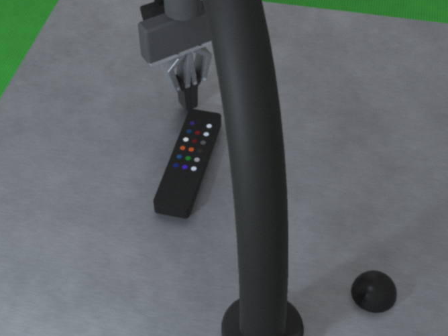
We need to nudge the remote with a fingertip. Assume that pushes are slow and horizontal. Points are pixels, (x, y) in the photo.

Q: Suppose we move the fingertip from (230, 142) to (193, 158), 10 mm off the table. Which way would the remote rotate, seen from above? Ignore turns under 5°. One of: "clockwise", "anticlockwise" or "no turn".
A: anticlockwise
